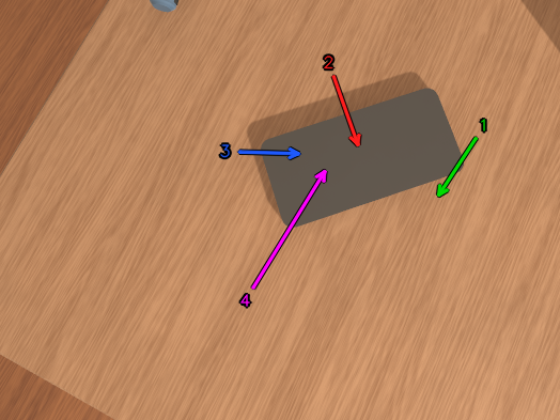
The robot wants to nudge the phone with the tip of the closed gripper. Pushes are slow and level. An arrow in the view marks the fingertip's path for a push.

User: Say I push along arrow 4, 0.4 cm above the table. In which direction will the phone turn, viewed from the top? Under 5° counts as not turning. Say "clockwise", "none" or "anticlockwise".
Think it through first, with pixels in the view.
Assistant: The push goes from [253, 287] to [324, 171].
In the view, it goes mostly up.
The center of mass is at [361, 156].
The push's line passes left of the center of mass.
Pushing up, left of the center of mass, turns it clockwise.
Answer: clockwise
